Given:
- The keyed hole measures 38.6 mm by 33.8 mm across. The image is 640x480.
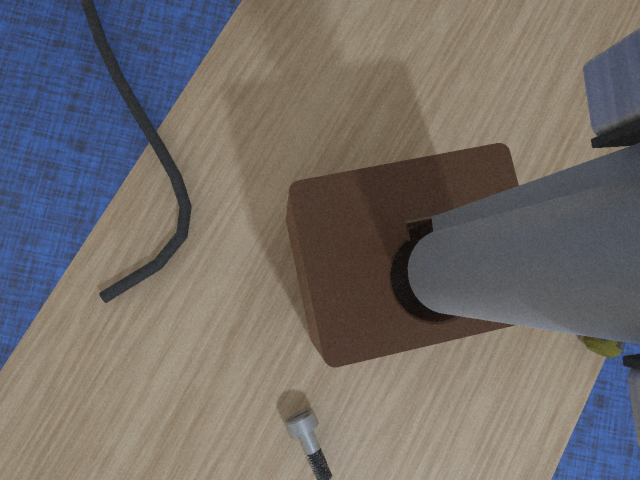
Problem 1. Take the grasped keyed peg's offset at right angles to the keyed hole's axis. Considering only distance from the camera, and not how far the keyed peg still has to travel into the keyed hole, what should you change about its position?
Move it closer to the camera

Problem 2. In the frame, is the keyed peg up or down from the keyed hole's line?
It's up from the line in the frame.

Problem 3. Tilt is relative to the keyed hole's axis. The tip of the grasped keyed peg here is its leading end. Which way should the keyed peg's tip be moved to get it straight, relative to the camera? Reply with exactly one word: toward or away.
away

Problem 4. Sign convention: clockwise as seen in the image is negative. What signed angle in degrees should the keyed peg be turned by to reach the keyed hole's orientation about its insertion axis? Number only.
6
